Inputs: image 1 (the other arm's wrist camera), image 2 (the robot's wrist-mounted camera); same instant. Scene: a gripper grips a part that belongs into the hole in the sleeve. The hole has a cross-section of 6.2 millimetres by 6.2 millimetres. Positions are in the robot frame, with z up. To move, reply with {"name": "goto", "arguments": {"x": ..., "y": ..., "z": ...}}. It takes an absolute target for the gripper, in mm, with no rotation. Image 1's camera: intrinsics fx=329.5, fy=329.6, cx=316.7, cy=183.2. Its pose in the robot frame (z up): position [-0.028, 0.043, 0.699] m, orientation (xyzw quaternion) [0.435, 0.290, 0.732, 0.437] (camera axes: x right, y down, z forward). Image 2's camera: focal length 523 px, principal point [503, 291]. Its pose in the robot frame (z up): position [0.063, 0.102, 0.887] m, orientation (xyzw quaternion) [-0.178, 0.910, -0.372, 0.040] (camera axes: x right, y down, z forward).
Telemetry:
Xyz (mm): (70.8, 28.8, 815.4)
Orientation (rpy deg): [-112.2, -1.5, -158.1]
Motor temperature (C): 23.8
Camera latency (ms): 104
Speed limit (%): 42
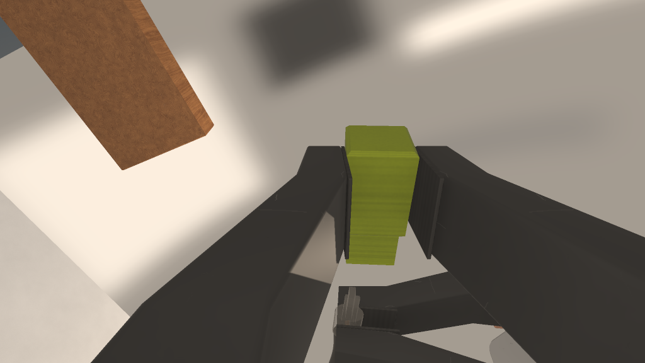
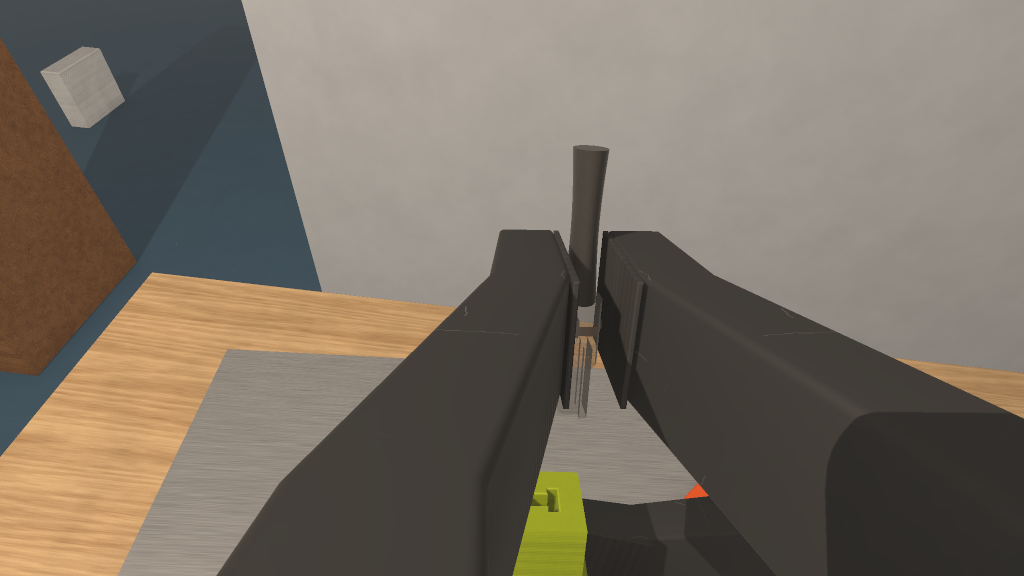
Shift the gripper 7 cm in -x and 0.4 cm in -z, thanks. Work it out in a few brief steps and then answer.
Now at (70.8, 28.8, 815.4)
Move by (-70.0, 0.0, -4.0)
x: 70.8 - 70.0 = 0.8
y: 28.8 + 0.0 = 28.8
z: 815.4 - 4.0 = 811.4
So: {"name": "goto", "arguments": {"x": 0.8, "y": 28.8, "z": 811.4}}
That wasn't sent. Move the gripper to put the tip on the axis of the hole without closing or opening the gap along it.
{"name": "goto", "arguments": {"x": 73.8, "y": 34.6, "z": 817.0}}
